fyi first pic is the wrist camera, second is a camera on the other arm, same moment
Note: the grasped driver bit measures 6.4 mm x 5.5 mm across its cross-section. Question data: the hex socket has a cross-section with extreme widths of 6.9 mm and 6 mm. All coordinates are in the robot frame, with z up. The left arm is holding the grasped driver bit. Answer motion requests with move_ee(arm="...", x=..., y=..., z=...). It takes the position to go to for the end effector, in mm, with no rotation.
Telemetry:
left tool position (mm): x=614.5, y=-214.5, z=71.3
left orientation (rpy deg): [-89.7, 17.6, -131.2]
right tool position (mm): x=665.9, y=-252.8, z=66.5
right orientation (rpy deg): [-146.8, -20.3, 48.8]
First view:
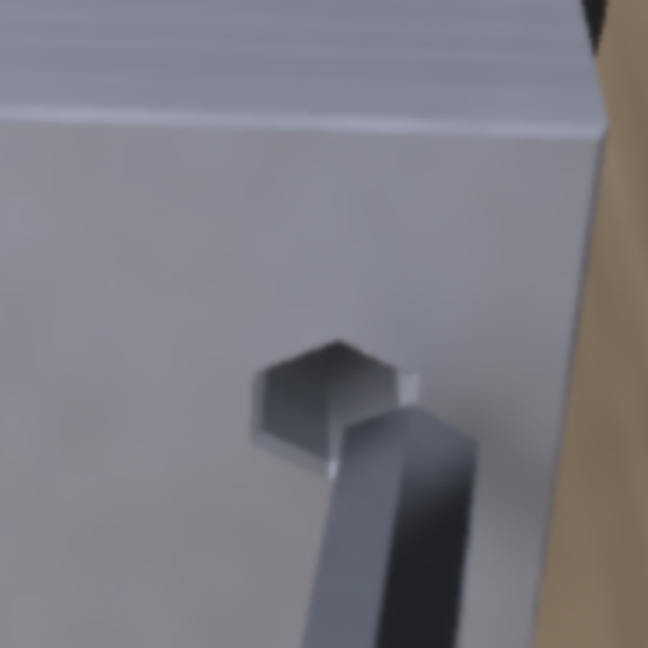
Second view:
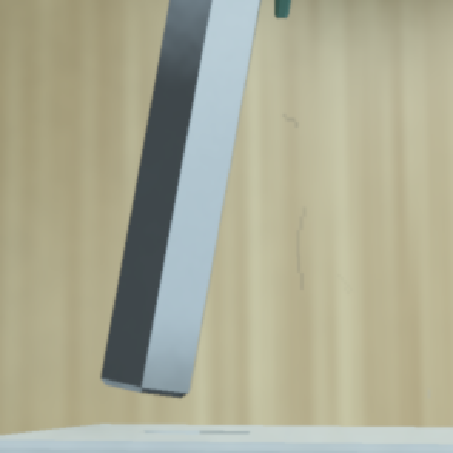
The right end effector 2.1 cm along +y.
move_ee(arm="right", x=665.9, y=-231.8, z=66.5)
